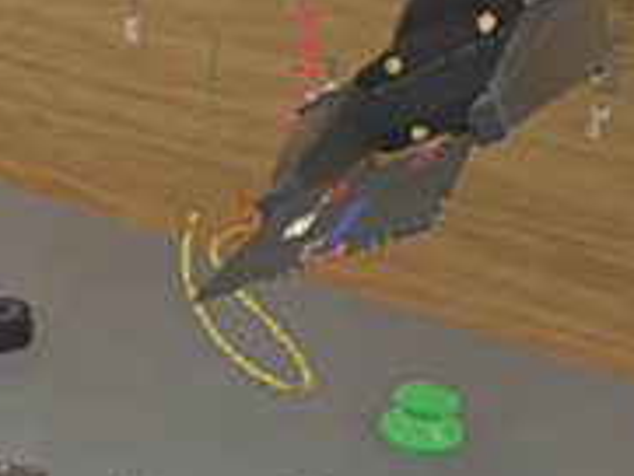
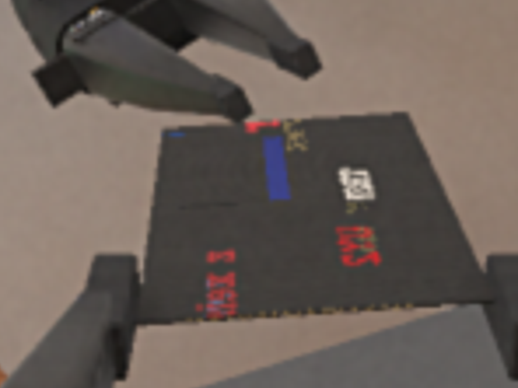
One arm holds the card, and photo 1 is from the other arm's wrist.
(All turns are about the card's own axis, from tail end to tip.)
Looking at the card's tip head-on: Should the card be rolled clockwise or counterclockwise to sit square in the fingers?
counterclockwise

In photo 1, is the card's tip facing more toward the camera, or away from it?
toward

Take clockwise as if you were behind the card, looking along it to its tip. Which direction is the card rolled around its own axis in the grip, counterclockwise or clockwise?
counterclockwise

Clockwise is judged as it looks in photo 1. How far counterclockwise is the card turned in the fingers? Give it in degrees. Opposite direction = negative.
-3
